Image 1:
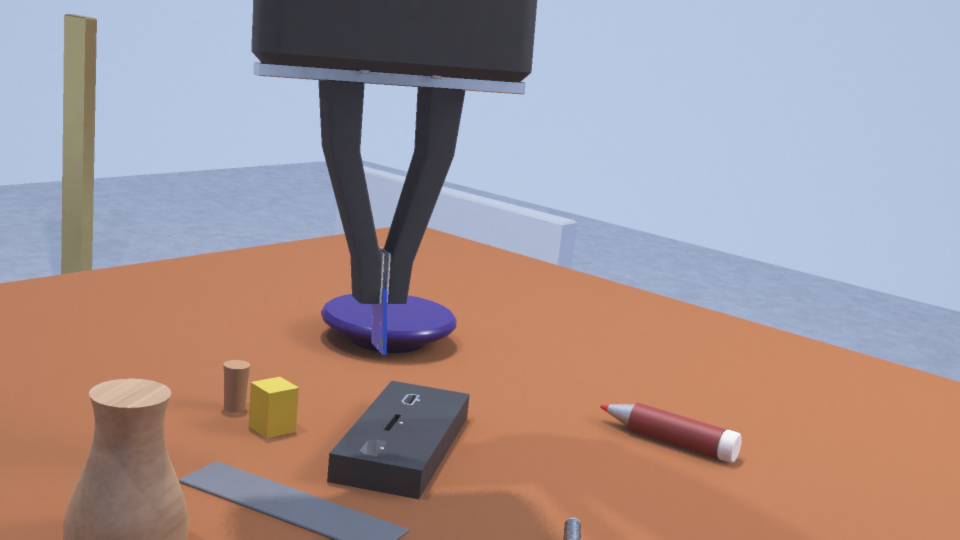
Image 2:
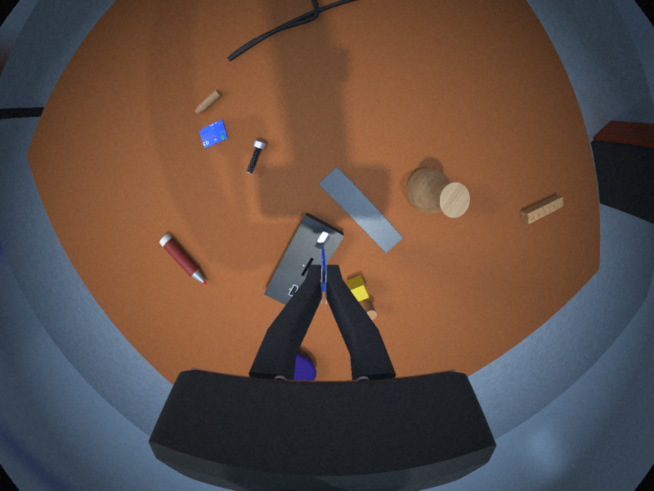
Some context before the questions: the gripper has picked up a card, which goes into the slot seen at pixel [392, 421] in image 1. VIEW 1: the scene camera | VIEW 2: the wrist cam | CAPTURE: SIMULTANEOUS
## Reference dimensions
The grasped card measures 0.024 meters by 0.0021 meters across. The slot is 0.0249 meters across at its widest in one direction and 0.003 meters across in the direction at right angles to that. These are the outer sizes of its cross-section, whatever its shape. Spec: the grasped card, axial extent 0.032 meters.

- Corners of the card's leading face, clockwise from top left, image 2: (321, 248), (324, 248), (324, 271), (321, 271)
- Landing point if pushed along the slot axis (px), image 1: (370, 447)
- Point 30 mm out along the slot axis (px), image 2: (305, 279)
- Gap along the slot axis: 52.9 mm
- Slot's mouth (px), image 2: (307, 267)
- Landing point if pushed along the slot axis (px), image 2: (323, 240)
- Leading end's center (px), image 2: (323, 260)
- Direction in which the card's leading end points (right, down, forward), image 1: [-0.03, 0.98, 0.18]
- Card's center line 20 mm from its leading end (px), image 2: (323, 271)
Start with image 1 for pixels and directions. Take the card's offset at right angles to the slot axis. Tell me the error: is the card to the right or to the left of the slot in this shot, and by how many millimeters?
To the left, 10.4 millimeters
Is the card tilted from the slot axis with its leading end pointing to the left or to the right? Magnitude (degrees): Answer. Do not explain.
4.2 degrees right
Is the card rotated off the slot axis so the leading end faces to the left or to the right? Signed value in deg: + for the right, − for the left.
4.2
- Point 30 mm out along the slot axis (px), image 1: (397, 369)
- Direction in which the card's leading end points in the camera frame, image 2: [-0.05, -0.42, 0.90]
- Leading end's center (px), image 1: (378, 348)
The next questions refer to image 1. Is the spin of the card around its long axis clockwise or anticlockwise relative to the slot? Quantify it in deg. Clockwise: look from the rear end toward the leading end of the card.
29.3 degrees anticlockwise
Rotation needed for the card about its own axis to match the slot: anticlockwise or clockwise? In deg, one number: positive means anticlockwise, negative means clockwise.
-29.3
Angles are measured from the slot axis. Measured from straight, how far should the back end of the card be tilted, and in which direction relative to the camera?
4.2°, toward the camera
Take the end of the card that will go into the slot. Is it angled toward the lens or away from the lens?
Toward the lens
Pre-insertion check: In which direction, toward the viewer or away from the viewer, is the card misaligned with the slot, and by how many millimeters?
Toward the viewer, 35.7 mm
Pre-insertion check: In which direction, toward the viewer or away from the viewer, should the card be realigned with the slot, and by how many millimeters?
Away from the viewer, 35.7 mm
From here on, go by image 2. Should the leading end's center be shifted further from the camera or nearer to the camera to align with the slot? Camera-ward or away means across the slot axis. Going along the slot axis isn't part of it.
Further
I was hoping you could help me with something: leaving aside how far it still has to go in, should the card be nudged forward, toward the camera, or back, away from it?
back
